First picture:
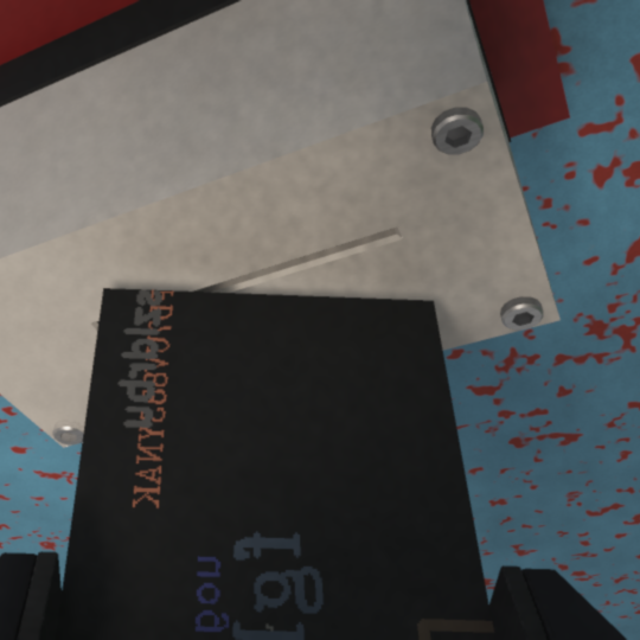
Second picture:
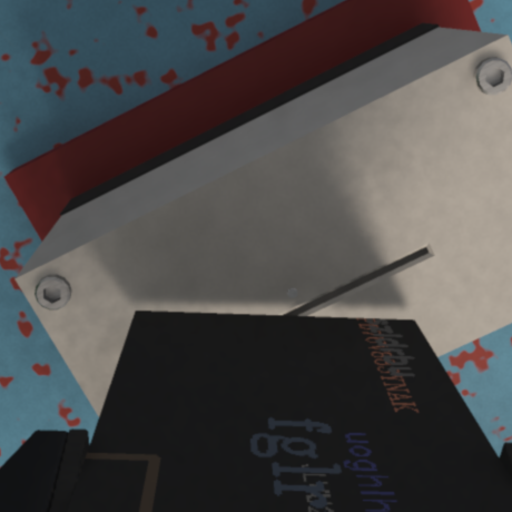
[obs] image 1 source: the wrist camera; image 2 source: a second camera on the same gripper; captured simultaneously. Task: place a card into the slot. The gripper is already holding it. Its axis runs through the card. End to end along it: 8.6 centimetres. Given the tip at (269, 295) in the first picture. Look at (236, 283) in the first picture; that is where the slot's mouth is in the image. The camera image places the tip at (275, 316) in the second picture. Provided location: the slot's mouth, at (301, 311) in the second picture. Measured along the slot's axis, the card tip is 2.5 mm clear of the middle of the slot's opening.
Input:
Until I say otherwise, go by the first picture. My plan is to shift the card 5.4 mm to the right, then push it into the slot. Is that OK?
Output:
Not yet. That move goes the wrong way. Twist the card 28.8 degrees anticlockwise, as seen from its tail end. Shift the card 5.4 mm to the left. Then push it straight in.
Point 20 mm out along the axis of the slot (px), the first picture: (233, 381)
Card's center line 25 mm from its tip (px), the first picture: (272, 426)
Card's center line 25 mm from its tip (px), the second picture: (283, 371)
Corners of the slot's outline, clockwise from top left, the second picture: (180, 364), (423, 249), (426, 255), (184, 370)
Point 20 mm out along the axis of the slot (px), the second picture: (313, 354)
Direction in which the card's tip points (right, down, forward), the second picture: [-0.01, -0.23, 0.97]
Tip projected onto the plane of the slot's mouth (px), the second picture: (274, 312)
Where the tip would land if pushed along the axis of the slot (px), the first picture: (269, 284)
